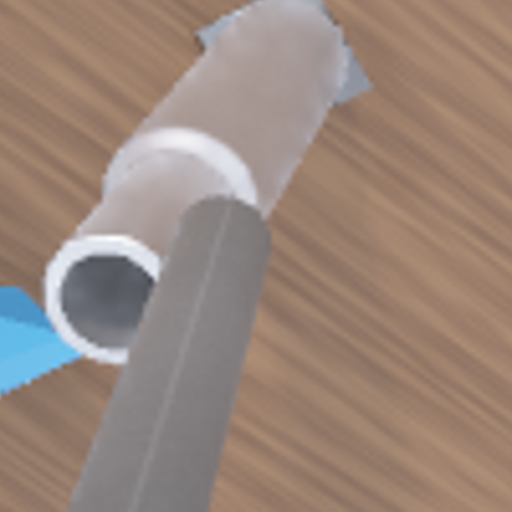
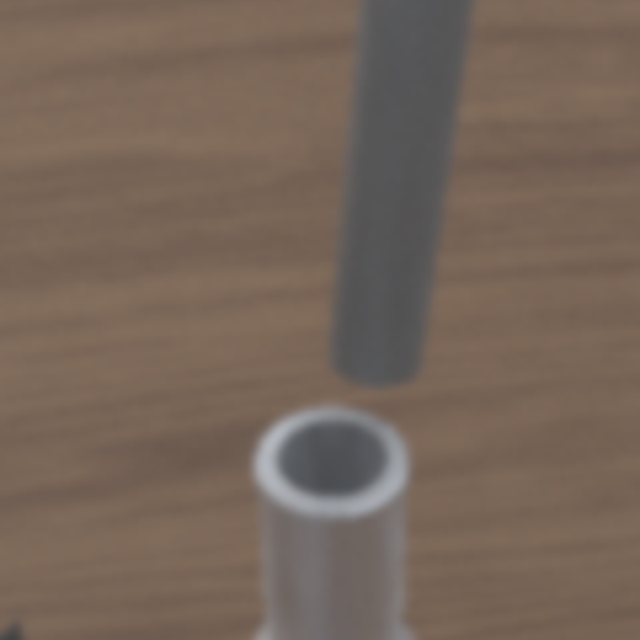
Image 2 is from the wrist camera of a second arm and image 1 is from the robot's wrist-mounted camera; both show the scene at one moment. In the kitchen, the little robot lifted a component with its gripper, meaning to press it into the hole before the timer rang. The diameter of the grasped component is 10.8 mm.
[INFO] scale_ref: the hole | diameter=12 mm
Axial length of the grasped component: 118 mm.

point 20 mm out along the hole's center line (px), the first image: [60, 373]
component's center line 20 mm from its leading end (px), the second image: [392, 205]

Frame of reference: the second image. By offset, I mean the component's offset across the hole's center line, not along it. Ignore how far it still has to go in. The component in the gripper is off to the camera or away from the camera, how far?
Away from the camera, 15 mm.
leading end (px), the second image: [374, 358]
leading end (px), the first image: [223, 241]
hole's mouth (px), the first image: [111, 302]
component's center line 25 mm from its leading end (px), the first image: [196, 328]
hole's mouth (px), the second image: [332, 457]
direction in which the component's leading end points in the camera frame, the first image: [-0.05, -0.44, 0.90]

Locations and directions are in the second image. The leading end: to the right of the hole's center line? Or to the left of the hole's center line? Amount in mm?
5 mm right

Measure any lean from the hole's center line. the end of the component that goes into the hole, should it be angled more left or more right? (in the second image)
right

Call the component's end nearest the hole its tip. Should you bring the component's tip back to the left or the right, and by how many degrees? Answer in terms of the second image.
The right, 4°
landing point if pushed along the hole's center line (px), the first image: [225, 239]
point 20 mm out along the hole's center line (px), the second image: [330, 307]

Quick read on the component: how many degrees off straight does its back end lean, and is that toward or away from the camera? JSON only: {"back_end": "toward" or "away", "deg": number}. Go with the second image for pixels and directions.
{"back_end": "away", "deg": 4}

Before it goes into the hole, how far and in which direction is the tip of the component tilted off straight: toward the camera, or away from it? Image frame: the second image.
4° toward the camera
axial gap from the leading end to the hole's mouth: 1 mm
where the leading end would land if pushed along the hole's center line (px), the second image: [374, 363]

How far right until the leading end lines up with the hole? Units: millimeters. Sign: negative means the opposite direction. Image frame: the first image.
-14

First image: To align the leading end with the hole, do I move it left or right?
left
